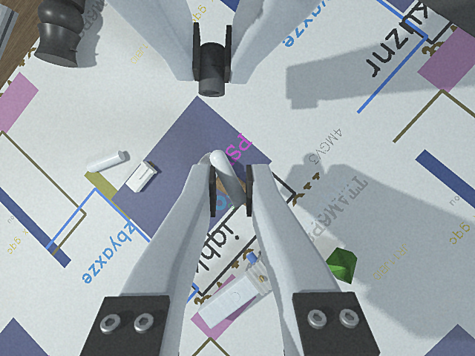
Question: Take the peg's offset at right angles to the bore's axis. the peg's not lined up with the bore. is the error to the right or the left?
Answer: to the right

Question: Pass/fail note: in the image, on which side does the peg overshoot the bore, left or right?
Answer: Right

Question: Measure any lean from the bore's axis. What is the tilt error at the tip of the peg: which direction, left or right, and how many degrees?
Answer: Left, 29°
